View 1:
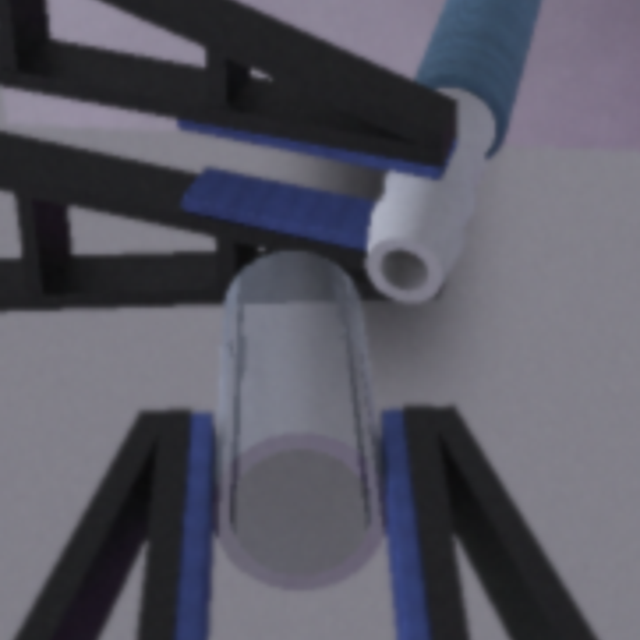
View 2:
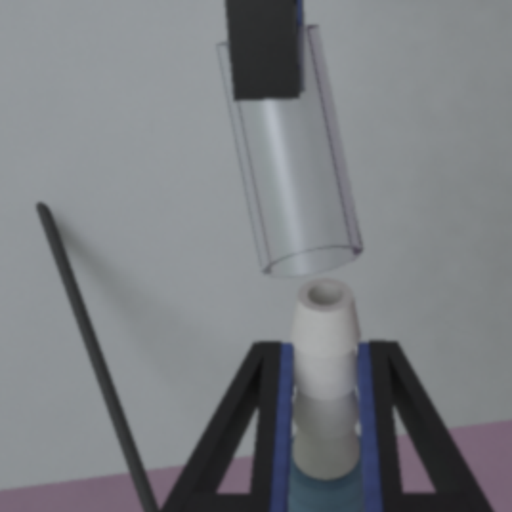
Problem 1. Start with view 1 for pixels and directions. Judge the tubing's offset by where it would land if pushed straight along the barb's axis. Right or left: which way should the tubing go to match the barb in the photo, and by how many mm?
Right, 8 mm

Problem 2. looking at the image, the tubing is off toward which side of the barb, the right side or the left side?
the left side

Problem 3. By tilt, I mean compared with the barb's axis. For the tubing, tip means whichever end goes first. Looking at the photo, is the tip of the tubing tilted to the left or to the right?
To the left.

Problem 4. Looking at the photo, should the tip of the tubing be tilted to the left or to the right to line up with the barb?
To the right.

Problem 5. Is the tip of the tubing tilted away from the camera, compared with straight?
Yes

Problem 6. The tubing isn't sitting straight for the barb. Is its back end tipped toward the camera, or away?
Toward

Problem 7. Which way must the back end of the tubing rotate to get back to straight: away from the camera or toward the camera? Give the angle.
Away from the camera, 16.3°
